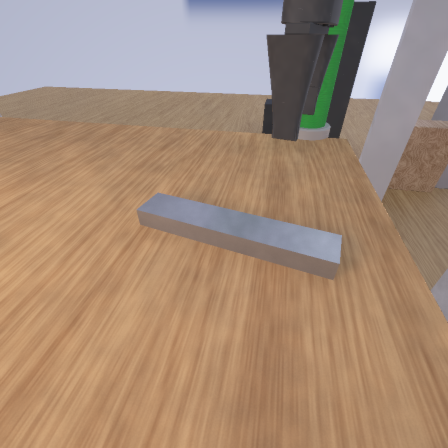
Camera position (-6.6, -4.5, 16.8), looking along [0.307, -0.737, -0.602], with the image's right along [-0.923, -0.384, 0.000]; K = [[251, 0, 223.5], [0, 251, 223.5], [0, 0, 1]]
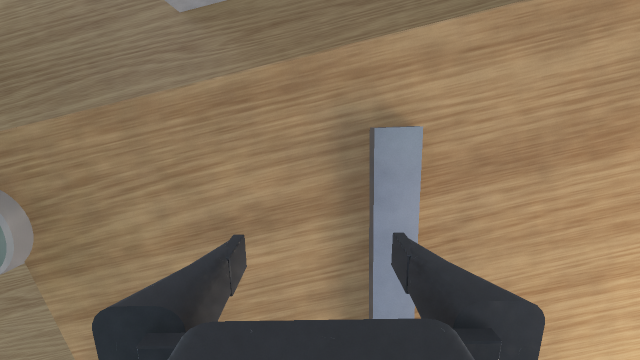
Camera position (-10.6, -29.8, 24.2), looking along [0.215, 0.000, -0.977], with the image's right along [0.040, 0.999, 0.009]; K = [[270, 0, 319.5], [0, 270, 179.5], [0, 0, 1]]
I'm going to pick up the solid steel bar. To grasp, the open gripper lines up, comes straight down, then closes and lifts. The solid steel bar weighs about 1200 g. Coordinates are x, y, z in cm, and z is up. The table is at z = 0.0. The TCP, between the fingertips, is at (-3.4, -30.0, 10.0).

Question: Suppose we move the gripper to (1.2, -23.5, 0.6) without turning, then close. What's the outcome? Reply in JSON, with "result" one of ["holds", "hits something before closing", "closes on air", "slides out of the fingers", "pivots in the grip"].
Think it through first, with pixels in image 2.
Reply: Open fingertips: (345, 246) and (433, 245)
Their height above the table: 0.6 cm
Way in: clear.
The fingers overlap it by 1.4 cm from their tips.
Width at the pads: 3.9 cm
Once gripped, the pads press on it head-on.
Weight: about 1200 g
Center of mass: (392, 238), 0.9 cm horizontally from the middle of where it's gripped
The pads can hold that.
Answer: {"result": "holds"}

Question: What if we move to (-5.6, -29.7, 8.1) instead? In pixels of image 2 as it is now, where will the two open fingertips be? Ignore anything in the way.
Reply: (256, 203) and (390, 202)

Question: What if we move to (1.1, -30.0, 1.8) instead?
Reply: (274, 253) and (366, 252)
